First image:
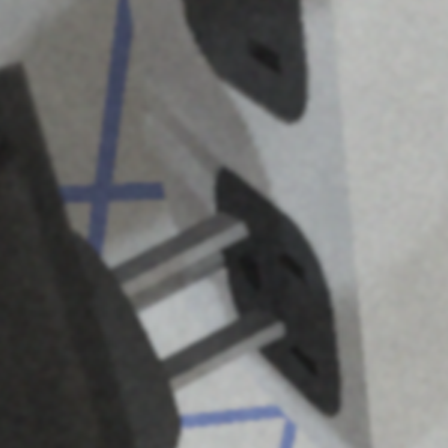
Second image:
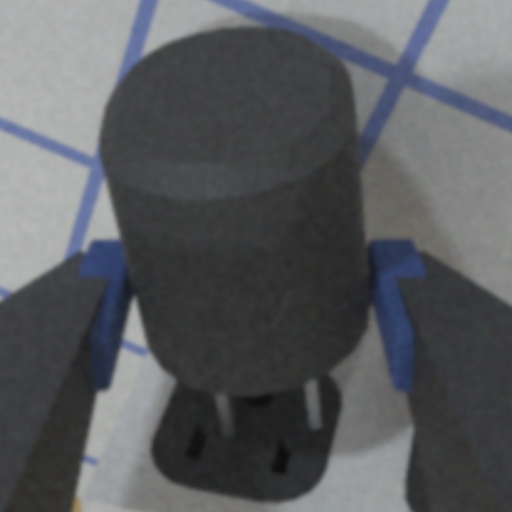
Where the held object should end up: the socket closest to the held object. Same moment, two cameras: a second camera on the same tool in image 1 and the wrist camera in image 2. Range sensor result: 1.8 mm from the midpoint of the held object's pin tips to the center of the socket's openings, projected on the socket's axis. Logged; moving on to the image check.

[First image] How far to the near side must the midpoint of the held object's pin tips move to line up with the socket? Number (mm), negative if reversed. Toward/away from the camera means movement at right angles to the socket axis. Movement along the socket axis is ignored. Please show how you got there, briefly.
The first image: tip at x=237, y=260, socket at x=273, y=290
The second image: tip at x=272, y=393, socket at x=248, y=421
Let g be the gap along the axis, d the offset away from the first image's camera, and s the offset downward in the first image
s ≈ -4.8 mm
In the first image it looks 2.5 mm out along the axis: 0.94 g + 0.34 d + 0.01 s = 2.5
In the second image it looks 4.3 mm out along the axis: 0.67 g + 0.69 d - 0.27 s = 4.3
Solving: g = 1.8 mm, d = 2.7 mm
Final answer: 2.7
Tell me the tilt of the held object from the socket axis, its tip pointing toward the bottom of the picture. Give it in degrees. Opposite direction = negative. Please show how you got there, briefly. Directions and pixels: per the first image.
Tip at x=237, y=260
10 mm back along its center line: x=162, y=299
If it were straight, that would be at x=159, y=291
The difference has a component of 9.1 px toward the bottom of the picture
At about 8.71 px/mm, that's 9.1 / 8.71 = 1.0 mm
Its rear end leans asin(1.0 / 10) = 6° that way, so its tip points toward the top of the picture
Final answer: -6
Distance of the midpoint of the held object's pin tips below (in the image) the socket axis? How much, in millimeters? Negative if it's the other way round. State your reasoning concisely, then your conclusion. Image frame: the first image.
Tip at x=237, y=260, socket at x=273, y=290
Gap along the axis ≈ 1.8 mm
Pushed straight in, it lands at x=251, y=255
Its miss has a component of 41.6 px toward the top of the picture
Scale that way ≈ 8.68 px/mm
Offset = 41.6 / 8.68 = 4.8 mm
Final answer: -4.8
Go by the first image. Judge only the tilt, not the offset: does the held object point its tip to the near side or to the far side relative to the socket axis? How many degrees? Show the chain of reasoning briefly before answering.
If it were straight, the held object would be seen about 71° from end-on
It's seen about 74° from end-on
Its rear end leans 74 - 71 = 3° to the far side, so its tip points to the near side
Final answer: near side, 3 degrees
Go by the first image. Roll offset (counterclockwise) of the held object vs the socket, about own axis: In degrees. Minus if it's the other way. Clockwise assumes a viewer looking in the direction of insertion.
14
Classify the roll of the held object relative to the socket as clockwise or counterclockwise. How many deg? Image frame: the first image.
counterclockwise, 14 degrees
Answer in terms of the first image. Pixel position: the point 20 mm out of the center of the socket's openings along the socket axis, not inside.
x=115, y=354
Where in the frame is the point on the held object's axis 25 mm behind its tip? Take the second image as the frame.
x=251, y=265
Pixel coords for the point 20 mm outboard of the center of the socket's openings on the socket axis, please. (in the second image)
x=247, y=323
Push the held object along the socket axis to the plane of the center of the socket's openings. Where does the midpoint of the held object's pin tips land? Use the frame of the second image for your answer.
x=271, y=401
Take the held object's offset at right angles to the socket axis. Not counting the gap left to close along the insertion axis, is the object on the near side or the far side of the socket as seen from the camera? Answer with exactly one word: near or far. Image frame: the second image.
far
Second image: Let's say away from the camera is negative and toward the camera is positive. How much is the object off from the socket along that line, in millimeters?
-4.2 mm
